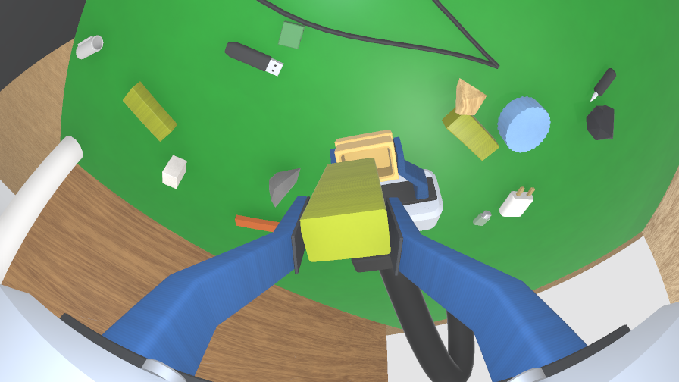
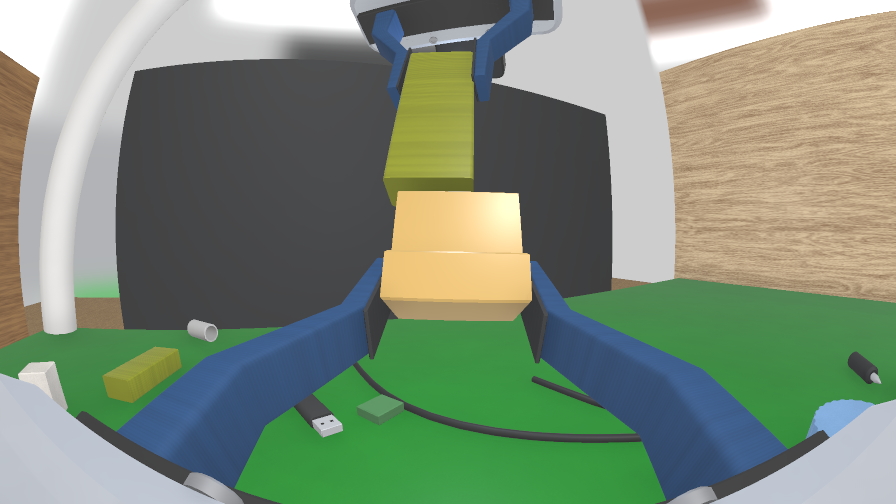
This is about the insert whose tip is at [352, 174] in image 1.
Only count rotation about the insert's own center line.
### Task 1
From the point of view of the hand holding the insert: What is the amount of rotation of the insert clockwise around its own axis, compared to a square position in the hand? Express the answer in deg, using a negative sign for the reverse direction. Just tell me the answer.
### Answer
-10
